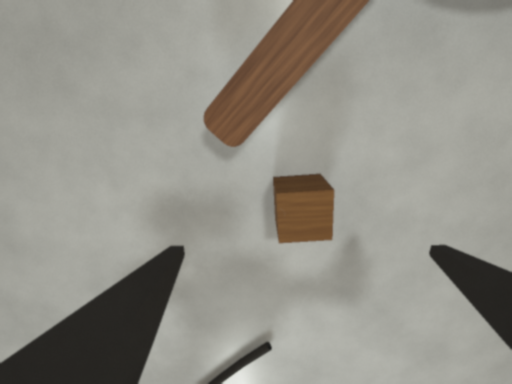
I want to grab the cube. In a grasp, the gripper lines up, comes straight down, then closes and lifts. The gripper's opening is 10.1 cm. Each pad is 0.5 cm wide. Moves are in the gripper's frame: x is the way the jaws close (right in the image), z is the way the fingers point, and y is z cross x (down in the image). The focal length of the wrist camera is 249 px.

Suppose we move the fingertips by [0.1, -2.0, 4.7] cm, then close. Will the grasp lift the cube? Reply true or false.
false

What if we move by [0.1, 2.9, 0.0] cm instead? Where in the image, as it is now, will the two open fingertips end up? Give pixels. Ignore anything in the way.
[193, 304] and [417, 303]

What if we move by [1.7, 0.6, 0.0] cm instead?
[225, 261] and [466, 261]

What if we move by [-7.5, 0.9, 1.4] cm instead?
[37, 250] and [248, 249]

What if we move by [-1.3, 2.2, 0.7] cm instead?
[167, 280] and [381, 279]
